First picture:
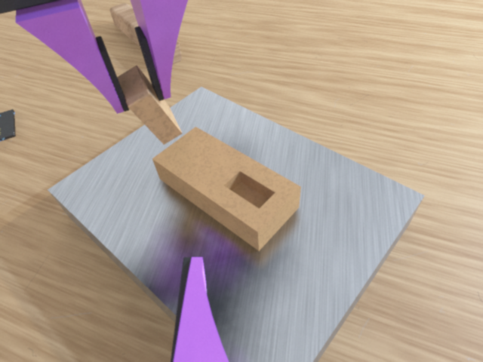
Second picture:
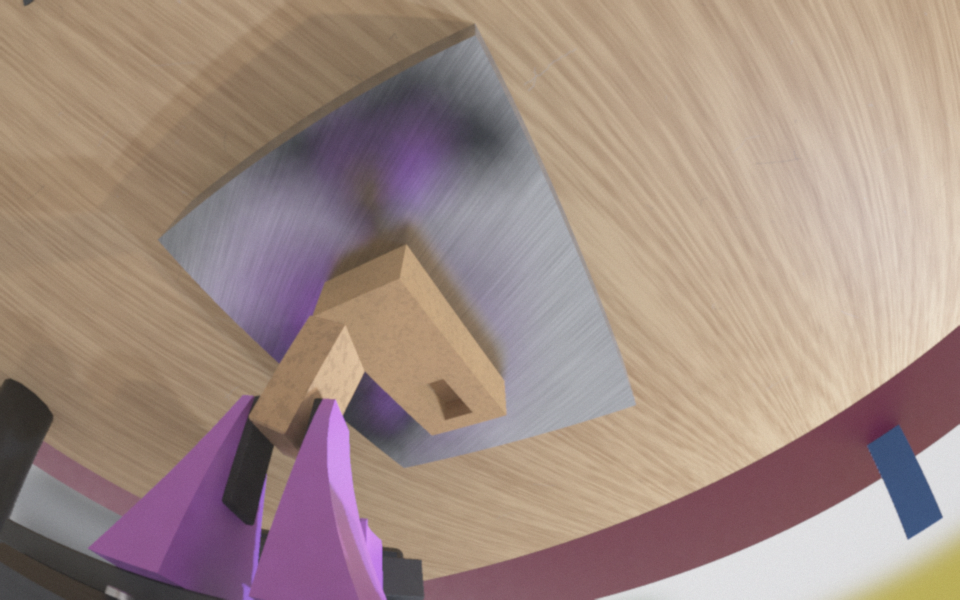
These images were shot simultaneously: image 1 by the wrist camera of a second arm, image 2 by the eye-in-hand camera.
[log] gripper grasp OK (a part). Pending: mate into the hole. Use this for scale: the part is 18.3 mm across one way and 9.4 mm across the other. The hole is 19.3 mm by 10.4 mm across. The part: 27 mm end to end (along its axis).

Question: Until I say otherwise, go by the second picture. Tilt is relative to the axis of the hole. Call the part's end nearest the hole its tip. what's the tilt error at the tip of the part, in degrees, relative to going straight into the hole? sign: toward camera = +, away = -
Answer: +12°
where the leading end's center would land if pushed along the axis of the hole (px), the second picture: x=349, y=306
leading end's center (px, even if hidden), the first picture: x=167, y=125
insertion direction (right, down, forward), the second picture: [-0.02, -0.66, 0.75]
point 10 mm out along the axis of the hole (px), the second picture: x=442, y=428
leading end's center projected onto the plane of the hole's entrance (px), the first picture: x=173, y=146
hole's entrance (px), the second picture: x=444, y=400
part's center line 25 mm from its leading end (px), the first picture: x=135, y=89
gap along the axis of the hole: 12.7 mm
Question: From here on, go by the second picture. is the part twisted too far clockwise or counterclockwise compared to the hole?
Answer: clockwise
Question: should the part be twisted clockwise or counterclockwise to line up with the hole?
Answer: counterclockwise
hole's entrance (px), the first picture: x=249, y=188
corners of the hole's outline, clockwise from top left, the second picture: x=413, y=388, x=443, y=378, x=473, y=412, x=444, y=420
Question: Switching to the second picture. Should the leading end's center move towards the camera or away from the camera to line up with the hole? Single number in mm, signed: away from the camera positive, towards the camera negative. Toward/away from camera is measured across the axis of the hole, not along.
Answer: 33.8
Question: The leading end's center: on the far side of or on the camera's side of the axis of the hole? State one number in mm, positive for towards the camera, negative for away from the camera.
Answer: 33.8
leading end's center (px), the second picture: x=339, y=343
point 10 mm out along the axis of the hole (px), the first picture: x=247, y=172
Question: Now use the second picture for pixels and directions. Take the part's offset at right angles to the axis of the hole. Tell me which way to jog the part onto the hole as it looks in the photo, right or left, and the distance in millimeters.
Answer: Right, 29.8 millimeters
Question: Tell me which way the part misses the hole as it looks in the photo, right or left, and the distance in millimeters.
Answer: Left, 29.8 millimeters
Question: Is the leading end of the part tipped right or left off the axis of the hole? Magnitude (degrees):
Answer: right, 16 degrees
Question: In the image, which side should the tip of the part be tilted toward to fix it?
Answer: Left
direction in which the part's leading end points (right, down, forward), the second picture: [0.28, -0.73, 0.62]
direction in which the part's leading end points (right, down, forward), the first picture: [0.29, 0.42, 0.86]
